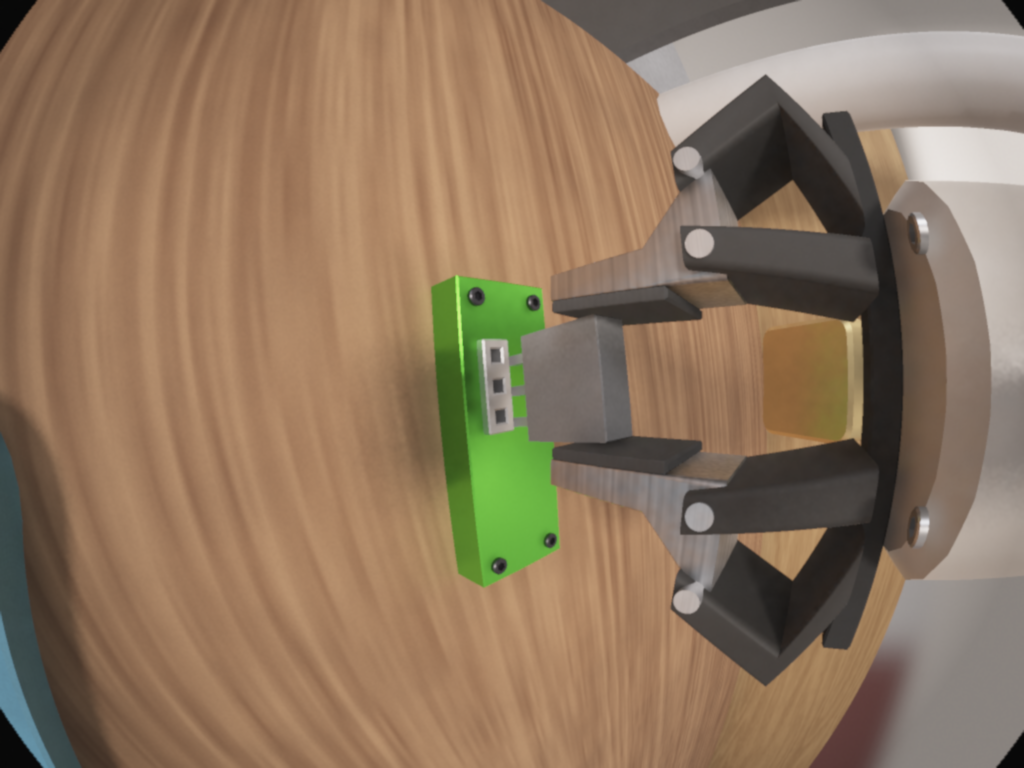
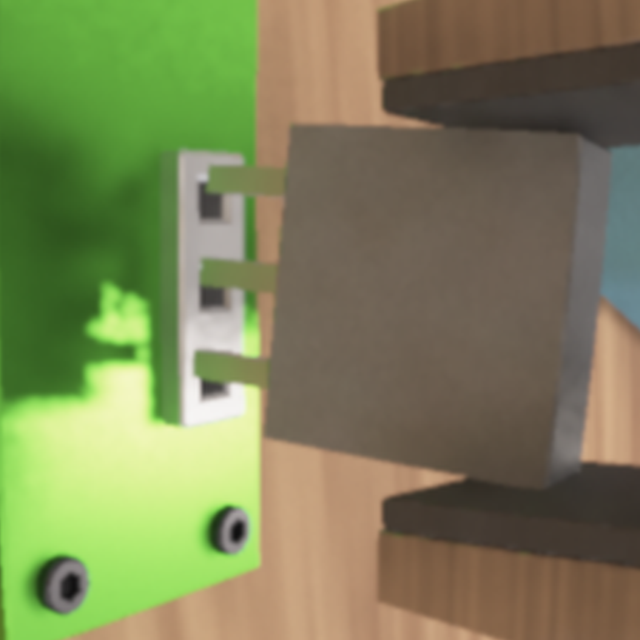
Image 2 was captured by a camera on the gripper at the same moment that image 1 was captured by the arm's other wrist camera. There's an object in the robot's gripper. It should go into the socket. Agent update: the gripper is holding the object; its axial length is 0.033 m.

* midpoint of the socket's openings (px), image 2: [215, 288]
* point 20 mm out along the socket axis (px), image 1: [558, 383]
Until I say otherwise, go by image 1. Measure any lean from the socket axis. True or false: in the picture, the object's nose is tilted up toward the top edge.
False
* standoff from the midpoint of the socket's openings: 2.1 mm
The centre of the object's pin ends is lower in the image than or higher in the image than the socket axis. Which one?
lower
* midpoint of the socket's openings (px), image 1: [499, 386]
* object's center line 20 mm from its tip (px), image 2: [418, 294]
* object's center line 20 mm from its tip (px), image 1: [568, 384]
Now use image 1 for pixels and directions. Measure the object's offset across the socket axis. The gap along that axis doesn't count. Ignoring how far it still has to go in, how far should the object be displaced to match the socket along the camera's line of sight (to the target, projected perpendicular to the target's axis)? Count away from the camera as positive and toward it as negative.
-3.4 mm
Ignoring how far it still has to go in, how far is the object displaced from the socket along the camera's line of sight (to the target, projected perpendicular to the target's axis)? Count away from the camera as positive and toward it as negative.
+3.4 mm
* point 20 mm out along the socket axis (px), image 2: [405, 297]
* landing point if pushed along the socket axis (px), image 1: [509, 391]
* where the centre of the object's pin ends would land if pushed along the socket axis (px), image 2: [190, 270]
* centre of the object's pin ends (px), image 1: [514, 391]
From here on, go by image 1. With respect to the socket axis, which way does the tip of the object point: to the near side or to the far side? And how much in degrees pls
6 degrees to the far side
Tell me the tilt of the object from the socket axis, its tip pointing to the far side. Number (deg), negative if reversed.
+6
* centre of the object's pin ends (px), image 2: [207, 271]
